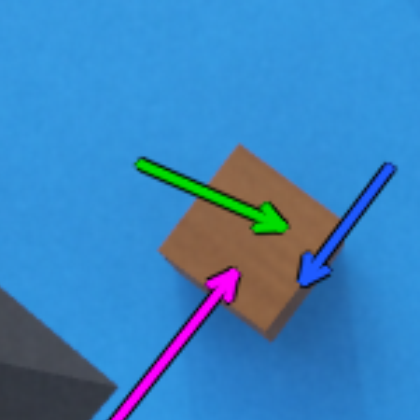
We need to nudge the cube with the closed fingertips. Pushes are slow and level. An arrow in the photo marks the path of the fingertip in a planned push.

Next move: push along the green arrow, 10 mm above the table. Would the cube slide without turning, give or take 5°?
No
